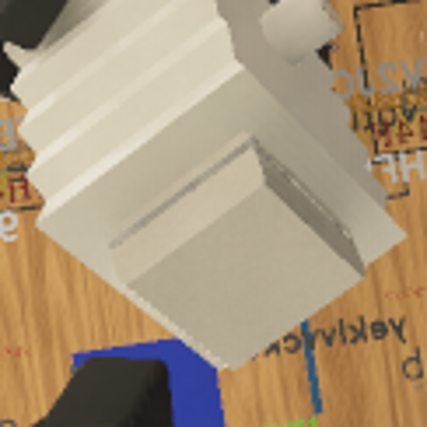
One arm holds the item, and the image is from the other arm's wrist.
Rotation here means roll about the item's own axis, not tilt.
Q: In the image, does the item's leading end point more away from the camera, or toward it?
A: toward

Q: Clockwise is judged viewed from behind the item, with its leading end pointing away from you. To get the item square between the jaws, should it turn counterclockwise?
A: no

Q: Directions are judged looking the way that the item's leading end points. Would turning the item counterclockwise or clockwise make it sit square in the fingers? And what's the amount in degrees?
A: 19° clockwise
